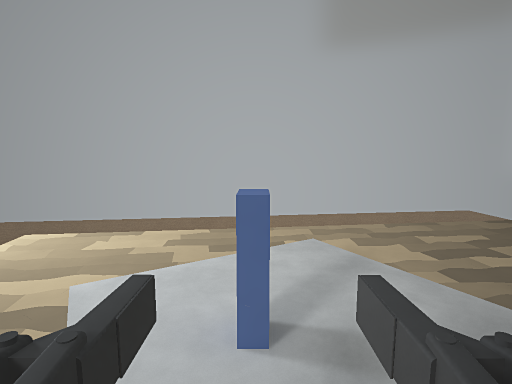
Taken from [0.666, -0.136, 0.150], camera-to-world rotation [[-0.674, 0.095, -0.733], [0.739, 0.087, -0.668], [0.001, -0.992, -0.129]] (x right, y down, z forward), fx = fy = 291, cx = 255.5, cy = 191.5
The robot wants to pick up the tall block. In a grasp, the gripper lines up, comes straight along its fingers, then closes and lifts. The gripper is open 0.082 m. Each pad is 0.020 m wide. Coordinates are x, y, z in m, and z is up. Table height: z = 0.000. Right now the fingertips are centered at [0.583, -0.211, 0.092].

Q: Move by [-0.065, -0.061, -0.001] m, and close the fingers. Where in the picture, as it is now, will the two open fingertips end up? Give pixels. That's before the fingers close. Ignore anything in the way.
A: [196, 237] and [311, 237]

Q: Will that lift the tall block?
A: No

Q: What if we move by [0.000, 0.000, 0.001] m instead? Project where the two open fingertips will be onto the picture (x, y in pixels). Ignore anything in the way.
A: [155, 296] and [356, 296]

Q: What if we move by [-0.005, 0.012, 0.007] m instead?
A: [181, 286] and [392, 286]

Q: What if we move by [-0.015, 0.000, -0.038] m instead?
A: [188, 363] and [366, 363]

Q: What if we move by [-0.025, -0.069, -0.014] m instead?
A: [138, 268] and [267, 268]

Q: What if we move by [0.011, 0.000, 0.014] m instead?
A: [128, 272] and [346, 272]

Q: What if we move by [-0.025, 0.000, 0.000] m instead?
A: [205, 278] and [379, 278]
